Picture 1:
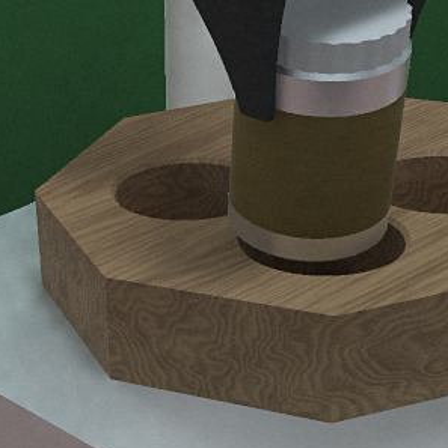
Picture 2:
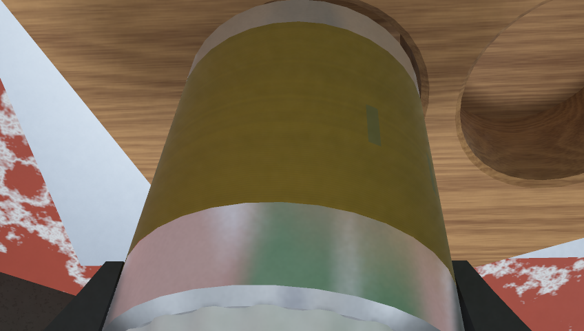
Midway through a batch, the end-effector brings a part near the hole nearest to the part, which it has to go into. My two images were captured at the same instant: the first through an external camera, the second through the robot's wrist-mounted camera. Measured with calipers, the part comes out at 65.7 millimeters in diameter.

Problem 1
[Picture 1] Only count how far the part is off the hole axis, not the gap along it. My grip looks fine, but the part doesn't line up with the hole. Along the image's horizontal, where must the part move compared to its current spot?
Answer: To the right of it.
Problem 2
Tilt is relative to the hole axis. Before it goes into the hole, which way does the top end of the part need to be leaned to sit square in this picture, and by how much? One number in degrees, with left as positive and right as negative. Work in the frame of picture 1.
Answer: 4°
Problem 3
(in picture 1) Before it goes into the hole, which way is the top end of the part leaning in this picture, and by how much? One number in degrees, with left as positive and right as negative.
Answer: -4°
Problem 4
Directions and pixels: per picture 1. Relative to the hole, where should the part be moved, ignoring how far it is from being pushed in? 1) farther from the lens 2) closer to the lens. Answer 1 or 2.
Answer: 2
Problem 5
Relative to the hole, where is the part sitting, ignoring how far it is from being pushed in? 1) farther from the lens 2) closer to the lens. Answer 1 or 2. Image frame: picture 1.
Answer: 1
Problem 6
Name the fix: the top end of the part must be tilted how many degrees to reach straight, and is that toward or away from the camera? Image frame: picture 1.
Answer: 8 degrees away from the camera
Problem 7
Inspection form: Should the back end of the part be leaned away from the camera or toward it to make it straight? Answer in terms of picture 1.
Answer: The back end should be leaned 8° away from the camera.
